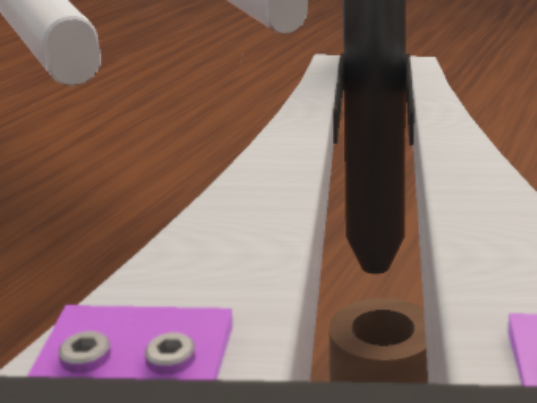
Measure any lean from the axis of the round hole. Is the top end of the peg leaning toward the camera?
No
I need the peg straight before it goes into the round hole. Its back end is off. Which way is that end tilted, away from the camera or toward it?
Away from the camera.
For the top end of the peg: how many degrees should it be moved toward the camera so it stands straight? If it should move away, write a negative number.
+5°
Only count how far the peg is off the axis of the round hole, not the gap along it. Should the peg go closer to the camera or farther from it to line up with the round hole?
Closer
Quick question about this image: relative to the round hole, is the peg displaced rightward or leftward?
It's displaced leftward.
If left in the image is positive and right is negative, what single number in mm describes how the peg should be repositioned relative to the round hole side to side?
-2 mm
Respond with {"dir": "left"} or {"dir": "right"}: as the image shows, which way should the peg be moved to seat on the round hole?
{"dir": "right"}
